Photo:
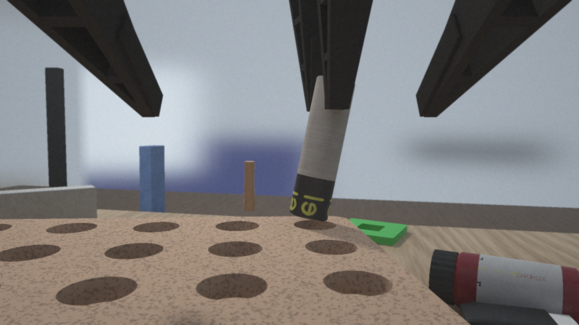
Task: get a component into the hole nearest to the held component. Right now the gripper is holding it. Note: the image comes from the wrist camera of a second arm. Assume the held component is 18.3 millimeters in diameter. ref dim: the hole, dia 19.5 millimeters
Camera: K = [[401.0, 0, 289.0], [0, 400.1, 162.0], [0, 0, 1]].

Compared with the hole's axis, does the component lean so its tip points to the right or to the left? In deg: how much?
left, 11°
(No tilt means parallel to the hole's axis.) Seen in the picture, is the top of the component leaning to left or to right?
right
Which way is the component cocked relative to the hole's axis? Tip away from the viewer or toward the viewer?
toward
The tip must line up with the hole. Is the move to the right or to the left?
right
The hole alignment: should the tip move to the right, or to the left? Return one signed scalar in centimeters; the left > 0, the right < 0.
-0.33
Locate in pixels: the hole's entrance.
(315, 224)
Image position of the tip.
(308, 216)
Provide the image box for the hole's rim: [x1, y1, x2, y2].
[293, 220, 336, 230]
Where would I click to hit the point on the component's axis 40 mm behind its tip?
(325, 133)
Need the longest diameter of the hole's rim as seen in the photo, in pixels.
42 px
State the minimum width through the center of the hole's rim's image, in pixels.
10 px
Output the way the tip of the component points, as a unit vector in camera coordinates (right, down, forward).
[-0.20, 0.98, 0.02]
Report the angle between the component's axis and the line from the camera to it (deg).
82°
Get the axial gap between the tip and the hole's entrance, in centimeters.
0.29 cm
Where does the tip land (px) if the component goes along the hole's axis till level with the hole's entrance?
(308, 222)
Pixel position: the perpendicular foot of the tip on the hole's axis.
(315, 218)
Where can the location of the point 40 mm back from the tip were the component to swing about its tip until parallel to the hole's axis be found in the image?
(309, 131)
